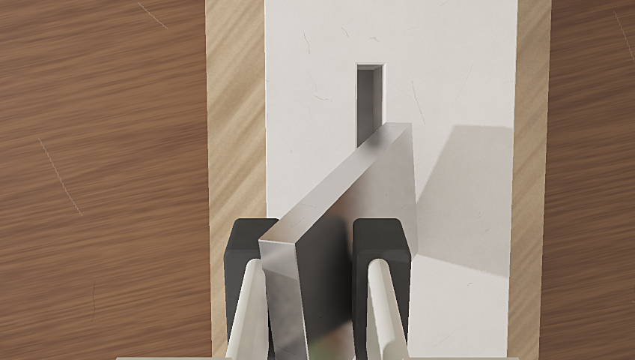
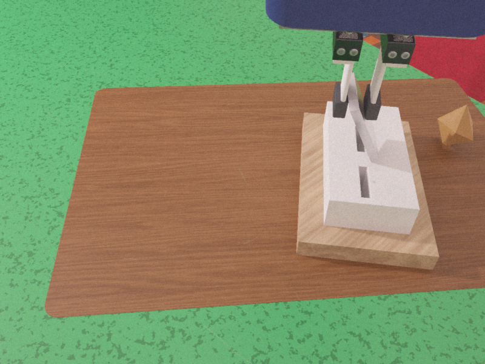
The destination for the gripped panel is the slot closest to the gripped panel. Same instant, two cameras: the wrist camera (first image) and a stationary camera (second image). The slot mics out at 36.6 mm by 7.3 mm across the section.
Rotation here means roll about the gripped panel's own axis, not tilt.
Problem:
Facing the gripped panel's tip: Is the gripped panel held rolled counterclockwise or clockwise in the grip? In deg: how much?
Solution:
clockwise, 6°
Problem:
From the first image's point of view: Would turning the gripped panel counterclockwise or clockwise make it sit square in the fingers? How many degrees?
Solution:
clockwise, 6°
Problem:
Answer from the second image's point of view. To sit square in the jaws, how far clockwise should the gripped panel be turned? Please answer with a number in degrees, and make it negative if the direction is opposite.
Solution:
+6
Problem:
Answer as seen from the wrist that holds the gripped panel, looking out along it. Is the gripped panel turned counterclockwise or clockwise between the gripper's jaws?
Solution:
counterclockwise
